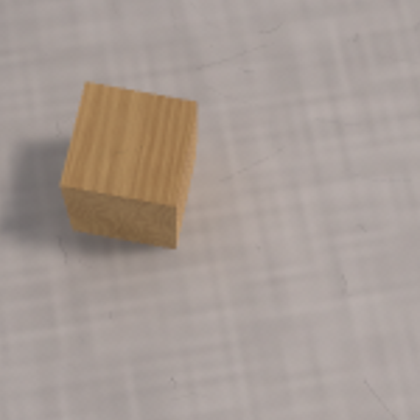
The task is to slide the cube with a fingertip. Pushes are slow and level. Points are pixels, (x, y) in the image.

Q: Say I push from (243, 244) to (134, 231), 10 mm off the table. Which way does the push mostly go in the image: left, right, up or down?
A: left

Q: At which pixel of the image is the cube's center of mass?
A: (132, 168)

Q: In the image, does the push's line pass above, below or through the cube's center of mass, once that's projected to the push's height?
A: Below it

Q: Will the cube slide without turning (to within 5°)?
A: No.
